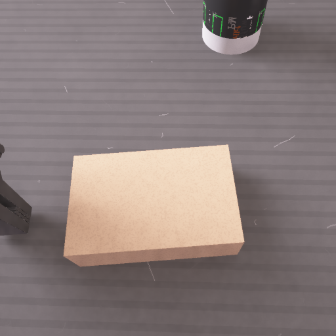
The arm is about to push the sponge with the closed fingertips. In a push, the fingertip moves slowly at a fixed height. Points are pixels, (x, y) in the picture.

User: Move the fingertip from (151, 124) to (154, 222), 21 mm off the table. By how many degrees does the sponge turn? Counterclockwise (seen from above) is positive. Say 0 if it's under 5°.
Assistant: 0
